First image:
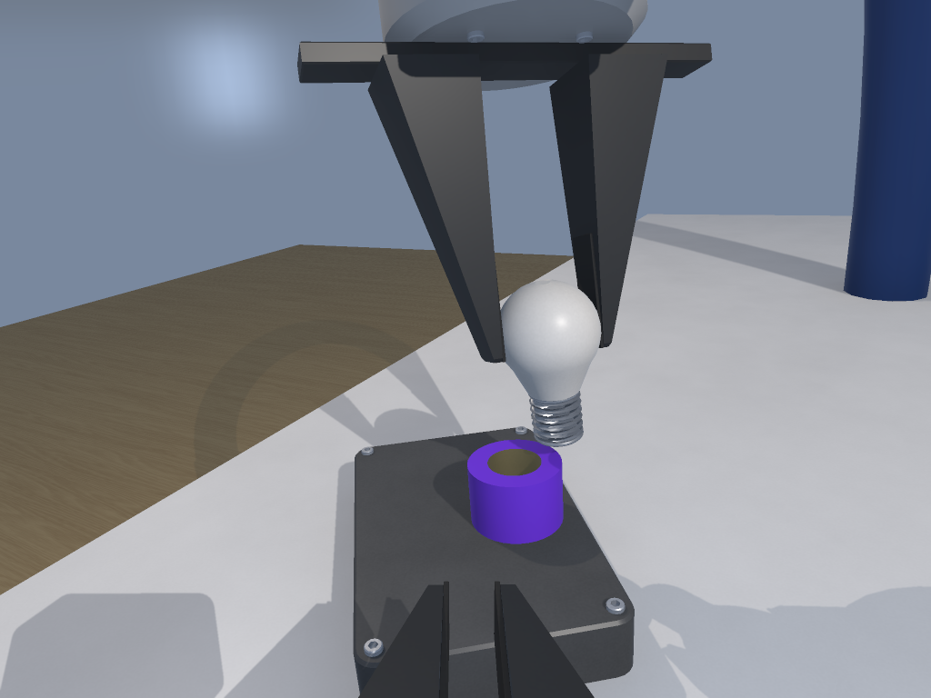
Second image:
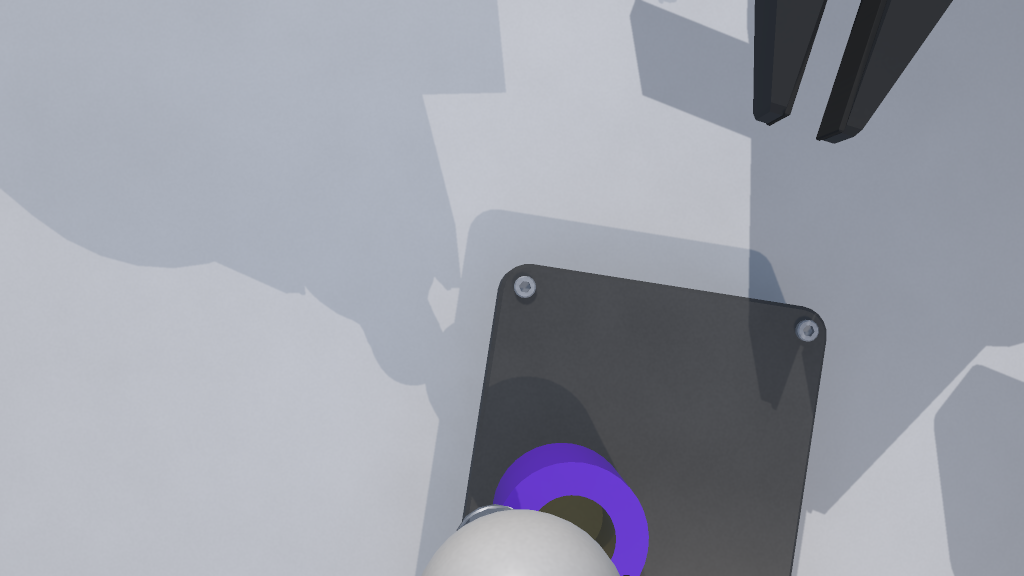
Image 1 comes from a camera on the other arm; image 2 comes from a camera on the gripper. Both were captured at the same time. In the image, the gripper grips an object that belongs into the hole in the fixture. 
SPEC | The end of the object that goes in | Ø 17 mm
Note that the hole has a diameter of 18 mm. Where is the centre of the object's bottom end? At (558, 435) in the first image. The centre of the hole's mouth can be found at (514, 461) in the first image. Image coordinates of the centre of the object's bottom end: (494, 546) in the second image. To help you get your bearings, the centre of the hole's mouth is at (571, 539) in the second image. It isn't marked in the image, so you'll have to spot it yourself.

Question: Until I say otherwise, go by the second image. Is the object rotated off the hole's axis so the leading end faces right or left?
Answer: Left

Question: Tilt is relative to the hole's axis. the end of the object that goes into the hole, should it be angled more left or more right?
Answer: right

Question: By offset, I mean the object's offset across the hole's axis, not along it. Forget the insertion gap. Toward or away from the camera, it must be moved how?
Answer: Away from the camera

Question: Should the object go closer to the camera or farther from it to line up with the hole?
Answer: Farther

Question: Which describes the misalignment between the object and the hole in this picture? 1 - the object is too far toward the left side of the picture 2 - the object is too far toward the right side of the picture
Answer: 1

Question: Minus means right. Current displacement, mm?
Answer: 15 mm

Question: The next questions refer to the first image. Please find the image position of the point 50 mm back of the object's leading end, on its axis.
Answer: (543, 292)

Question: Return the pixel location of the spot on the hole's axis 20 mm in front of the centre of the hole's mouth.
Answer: (511, 407)

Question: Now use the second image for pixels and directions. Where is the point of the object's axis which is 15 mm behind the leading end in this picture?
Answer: (503, 573)

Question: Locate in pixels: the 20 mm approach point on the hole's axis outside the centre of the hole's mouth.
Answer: (585, 574)

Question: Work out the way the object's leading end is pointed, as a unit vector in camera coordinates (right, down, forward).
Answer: [-0.13, 0.01, 0.99]

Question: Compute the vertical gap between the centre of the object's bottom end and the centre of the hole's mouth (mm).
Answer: 7 mm

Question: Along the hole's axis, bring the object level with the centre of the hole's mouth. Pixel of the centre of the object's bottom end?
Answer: (493, 535)

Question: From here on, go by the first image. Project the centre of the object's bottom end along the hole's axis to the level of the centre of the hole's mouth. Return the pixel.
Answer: (559, 453)
